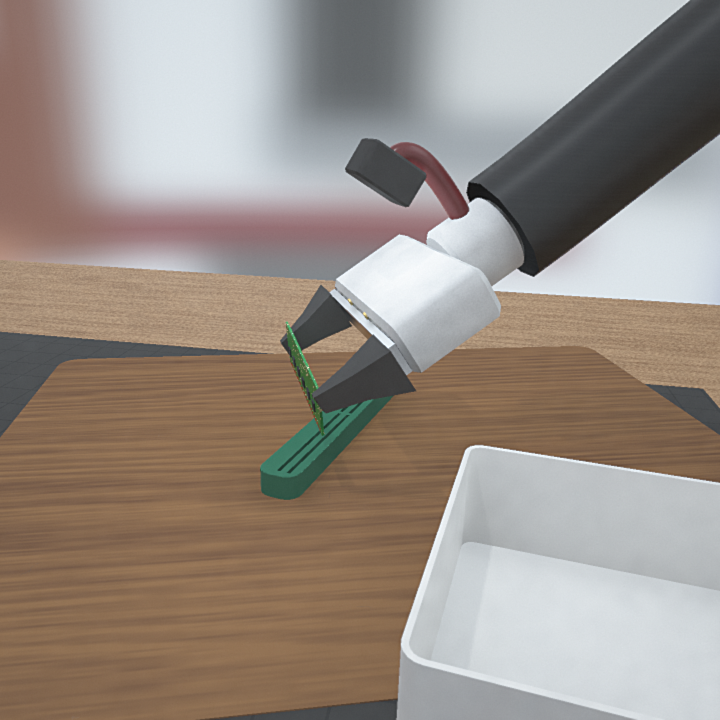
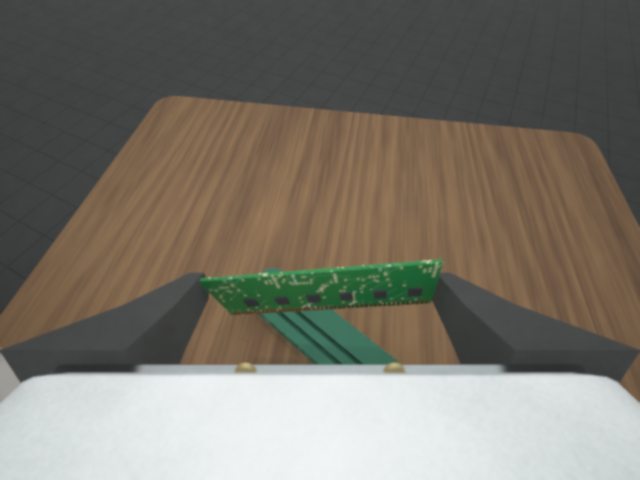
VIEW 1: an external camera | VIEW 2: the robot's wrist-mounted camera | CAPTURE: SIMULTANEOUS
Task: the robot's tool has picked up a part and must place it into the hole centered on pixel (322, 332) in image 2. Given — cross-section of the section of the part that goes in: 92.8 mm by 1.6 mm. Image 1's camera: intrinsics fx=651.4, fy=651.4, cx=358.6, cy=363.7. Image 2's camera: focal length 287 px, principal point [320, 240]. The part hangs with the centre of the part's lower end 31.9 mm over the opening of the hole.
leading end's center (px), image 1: [305, 395]
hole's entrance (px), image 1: [311, 439]
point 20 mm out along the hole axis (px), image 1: [311, 412]
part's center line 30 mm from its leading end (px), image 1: [301, 356]
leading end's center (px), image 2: [326, 308]
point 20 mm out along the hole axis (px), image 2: [322, 322]
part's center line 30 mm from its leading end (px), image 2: [315, 274]
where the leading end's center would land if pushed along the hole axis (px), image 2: [325, 326]
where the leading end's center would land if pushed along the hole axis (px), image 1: [306, 438]
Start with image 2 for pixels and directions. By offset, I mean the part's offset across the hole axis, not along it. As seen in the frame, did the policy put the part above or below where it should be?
Above
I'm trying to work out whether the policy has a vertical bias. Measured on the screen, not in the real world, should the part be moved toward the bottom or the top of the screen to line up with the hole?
Bottom
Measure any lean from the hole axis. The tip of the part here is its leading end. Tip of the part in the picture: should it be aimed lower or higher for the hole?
higher
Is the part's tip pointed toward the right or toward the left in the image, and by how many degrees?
Toward the right, 9°
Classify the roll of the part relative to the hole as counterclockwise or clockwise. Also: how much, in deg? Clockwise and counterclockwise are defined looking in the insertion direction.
counterclockwise, 39 degrees
